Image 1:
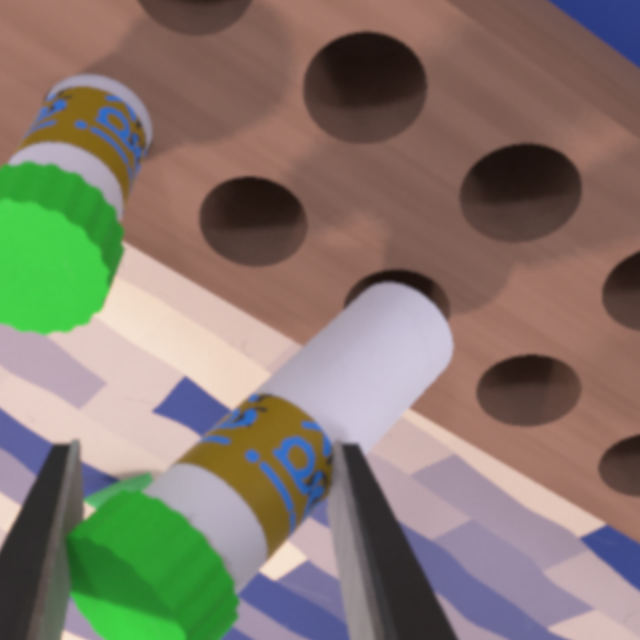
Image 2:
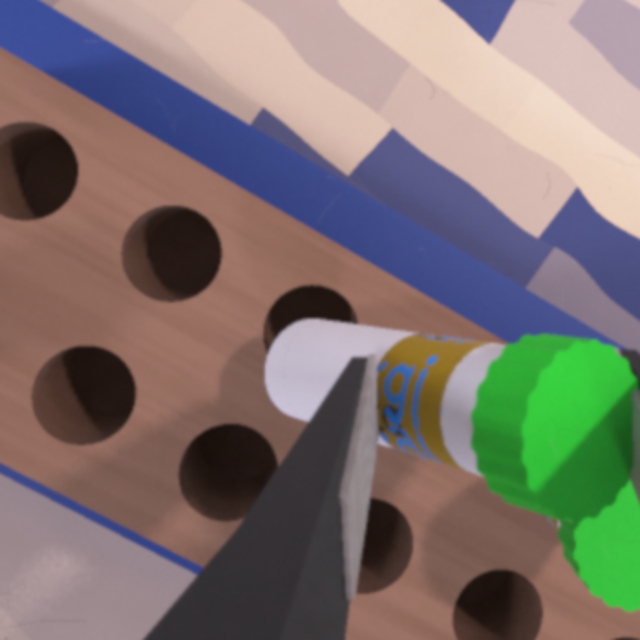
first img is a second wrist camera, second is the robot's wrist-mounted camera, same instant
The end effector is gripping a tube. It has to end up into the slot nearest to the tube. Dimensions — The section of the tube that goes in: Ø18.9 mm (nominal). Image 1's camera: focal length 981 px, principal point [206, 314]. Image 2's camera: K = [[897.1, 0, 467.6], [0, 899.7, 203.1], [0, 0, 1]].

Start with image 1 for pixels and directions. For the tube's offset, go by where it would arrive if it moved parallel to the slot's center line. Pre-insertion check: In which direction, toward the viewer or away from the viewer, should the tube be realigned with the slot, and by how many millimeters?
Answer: Away from the viewer, 5.4 mm
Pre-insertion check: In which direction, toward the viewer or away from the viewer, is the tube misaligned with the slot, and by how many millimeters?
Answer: Toward the viewer, 5.4 mm
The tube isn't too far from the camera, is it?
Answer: No, it isn't.
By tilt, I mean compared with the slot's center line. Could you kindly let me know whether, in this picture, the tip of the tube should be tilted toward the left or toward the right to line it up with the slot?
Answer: The tip should be tilted toward the left.
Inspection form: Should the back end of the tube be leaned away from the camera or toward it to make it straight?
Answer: The back end should be leaned 5° away from the camera.
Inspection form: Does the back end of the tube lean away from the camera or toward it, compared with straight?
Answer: The back end leans 5° toward the camera.
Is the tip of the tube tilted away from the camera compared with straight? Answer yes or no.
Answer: yes
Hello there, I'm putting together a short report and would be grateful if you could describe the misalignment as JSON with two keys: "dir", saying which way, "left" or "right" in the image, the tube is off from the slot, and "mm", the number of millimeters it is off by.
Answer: {"dir": "right", "mm": 1.7}
